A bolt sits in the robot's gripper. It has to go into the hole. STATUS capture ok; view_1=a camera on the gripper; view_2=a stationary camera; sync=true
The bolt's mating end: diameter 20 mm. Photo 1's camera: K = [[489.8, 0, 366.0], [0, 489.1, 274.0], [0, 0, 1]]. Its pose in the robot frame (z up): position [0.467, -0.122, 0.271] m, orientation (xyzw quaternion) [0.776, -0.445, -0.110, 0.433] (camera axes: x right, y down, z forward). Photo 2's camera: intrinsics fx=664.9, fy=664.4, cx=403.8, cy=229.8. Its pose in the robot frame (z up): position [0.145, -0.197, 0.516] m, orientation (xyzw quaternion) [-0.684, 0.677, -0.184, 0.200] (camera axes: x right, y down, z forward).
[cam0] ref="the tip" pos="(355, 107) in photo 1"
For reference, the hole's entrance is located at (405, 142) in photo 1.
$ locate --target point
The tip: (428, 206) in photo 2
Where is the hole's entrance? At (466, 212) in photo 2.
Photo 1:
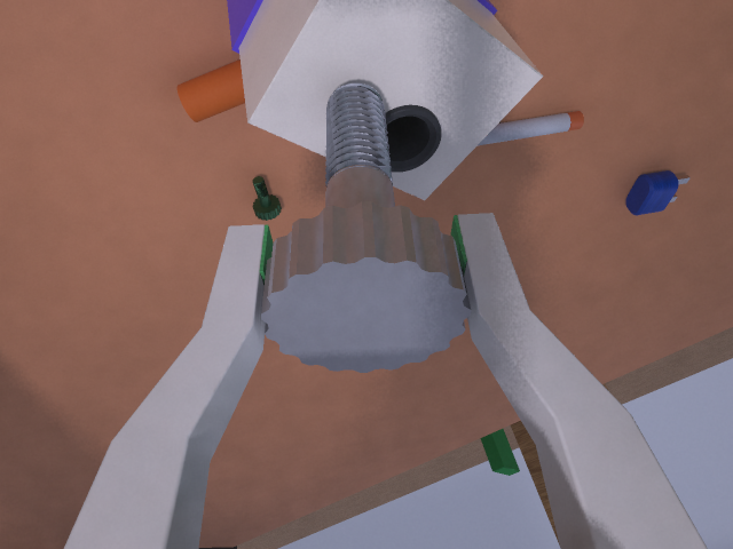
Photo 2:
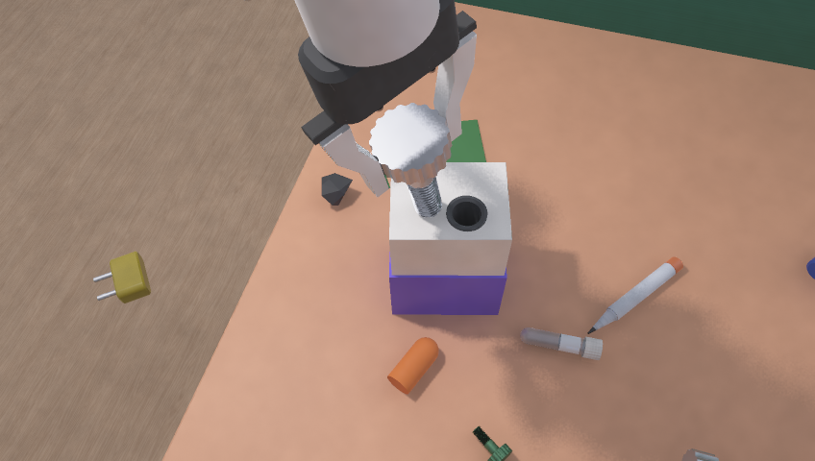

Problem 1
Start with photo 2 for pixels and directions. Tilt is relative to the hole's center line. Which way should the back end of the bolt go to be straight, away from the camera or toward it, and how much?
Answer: Away from the camera, 6.1 degrees.
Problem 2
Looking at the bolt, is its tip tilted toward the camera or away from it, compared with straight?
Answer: away
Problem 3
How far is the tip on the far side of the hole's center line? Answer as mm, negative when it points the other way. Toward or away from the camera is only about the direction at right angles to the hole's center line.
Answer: 2
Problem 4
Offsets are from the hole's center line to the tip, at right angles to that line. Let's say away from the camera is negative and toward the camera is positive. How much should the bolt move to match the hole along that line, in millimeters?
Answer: +2 mm
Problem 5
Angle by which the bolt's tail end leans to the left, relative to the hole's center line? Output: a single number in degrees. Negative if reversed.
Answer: 7.8
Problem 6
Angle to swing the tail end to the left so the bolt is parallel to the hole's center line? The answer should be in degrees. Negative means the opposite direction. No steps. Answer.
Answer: -7.8
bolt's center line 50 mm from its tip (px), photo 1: (360, 209)
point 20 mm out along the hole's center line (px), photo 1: (419, 177)
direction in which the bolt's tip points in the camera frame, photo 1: [-0.04, -0.78, 0.62]
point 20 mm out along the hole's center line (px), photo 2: (468, 196)
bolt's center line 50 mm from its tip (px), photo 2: (418, 169)
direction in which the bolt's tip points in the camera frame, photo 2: [0.16, 0.43, 0.89]
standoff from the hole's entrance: 2 mm
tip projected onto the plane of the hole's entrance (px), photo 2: (428, 207)
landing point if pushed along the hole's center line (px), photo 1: (354, 104)
